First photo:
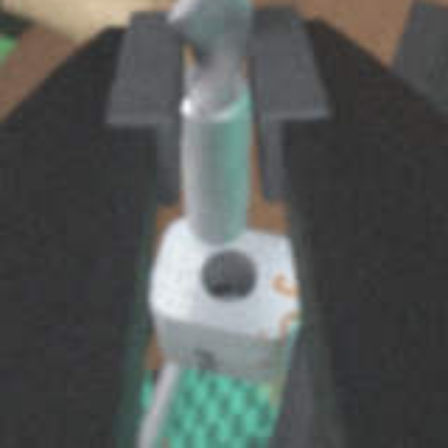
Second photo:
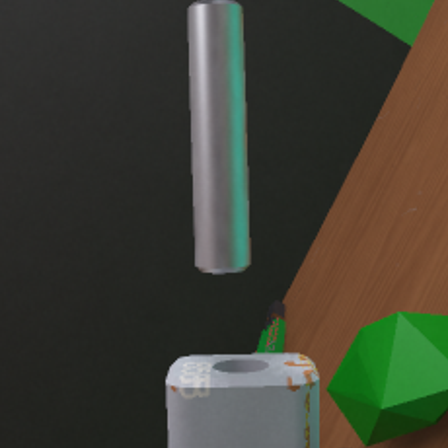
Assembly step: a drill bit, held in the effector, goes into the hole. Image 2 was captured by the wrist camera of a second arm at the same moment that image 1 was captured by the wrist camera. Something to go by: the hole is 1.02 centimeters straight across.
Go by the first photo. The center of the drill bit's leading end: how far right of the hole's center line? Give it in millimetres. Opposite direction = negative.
-1.8
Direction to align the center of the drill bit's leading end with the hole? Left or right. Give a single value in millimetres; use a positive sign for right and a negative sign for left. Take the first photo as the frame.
1.8
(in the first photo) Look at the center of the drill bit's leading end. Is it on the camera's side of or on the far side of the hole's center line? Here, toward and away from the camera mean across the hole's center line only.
far side
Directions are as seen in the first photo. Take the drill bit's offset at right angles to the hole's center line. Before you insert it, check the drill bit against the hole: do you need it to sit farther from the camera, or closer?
Closer
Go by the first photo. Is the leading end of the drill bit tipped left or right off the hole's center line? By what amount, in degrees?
0 degrees
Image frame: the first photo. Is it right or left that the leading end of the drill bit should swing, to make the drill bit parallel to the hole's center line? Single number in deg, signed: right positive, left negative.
0
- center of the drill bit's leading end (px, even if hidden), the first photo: (217, 220)
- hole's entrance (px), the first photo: (229, 275)
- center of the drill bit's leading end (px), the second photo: (222, 270)
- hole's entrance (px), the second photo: (241, 365)
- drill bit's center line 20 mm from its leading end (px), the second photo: (219, 158)
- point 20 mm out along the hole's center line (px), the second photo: (238, 254)
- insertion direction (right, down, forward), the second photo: [0.03, 1.00, 0.08]
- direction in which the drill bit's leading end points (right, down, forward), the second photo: [0.03, 1.00, 0.08]
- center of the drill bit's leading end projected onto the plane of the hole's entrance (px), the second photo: (225, 361)
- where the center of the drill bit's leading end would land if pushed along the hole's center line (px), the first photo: (218, 254)
